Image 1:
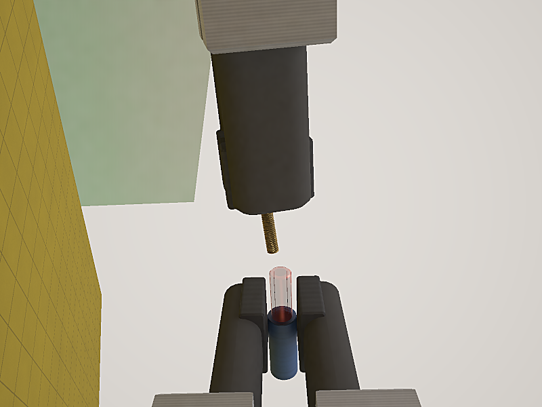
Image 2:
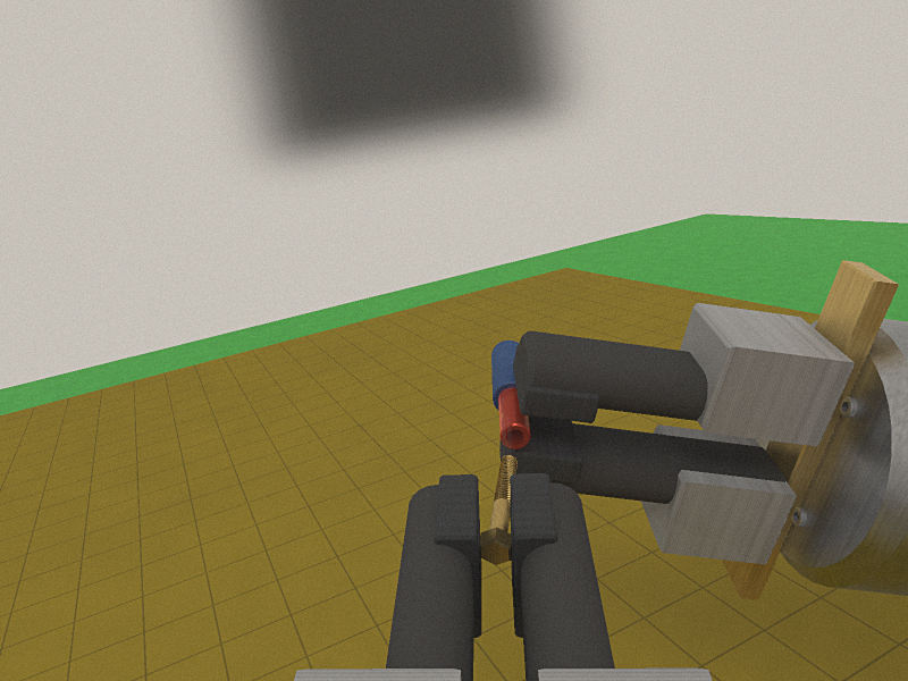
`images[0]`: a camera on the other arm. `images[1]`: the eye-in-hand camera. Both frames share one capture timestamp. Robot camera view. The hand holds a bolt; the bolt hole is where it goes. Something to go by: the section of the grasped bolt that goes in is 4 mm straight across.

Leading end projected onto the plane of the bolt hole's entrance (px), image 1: (273, 269)
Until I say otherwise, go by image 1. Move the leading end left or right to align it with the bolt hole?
Right
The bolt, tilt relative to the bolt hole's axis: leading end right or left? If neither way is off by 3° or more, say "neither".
Right
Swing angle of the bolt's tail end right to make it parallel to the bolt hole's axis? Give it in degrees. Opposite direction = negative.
6
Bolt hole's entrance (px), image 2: (515, 437)
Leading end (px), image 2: (509, 461)
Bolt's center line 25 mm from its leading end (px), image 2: (496, 541)
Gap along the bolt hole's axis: 7.3 mm
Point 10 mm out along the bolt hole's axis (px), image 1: (279, 246)
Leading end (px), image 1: (272, 251)
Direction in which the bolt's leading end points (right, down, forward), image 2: [0.17, -0.50, 0.85]
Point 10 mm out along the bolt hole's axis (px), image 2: (517, 461)
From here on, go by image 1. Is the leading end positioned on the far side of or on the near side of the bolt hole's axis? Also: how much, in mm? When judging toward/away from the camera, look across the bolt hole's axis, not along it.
Far side, 1.5 mm
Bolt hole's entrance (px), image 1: (280, 272)
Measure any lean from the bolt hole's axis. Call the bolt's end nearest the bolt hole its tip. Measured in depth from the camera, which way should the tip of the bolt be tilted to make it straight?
Away from the camera
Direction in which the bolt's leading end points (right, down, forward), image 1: [0.15, 0.94, 0.32]
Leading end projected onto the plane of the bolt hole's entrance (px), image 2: (508, 443)
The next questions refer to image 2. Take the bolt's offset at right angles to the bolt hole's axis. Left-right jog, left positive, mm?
-1.9 mm
